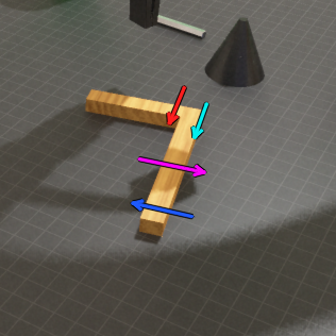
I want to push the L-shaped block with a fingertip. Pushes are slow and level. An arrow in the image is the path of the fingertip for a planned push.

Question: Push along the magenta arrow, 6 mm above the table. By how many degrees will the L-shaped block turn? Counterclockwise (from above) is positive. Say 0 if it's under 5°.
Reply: 24
